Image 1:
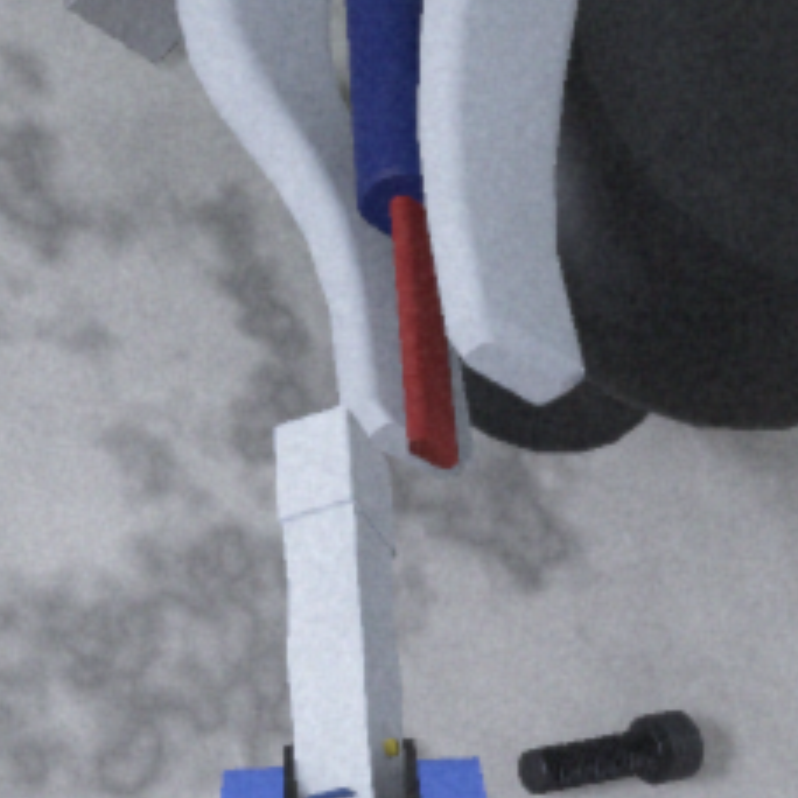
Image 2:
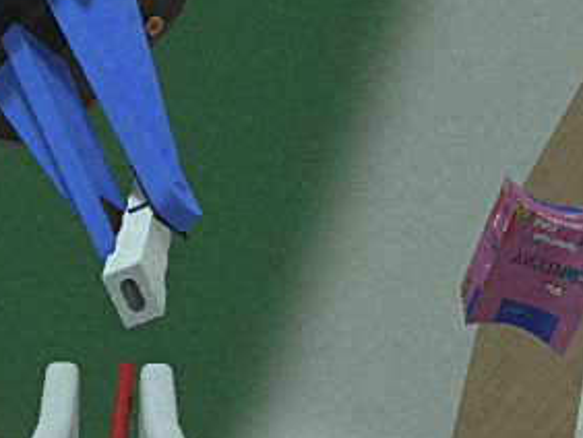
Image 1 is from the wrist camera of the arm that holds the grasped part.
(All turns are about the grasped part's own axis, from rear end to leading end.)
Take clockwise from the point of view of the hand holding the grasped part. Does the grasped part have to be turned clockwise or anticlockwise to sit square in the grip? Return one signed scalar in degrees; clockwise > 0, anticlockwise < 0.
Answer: 21.9
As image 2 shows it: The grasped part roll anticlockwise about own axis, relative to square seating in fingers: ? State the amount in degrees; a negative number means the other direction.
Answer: -21.9
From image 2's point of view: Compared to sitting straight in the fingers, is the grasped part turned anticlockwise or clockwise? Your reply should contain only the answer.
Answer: Clockwise
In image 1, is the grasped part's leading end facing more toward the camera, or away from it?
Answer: Away
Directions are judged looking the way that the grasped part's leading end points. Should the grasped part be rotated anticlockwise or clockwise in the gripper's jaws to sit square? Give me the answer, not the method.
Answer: Clockwise
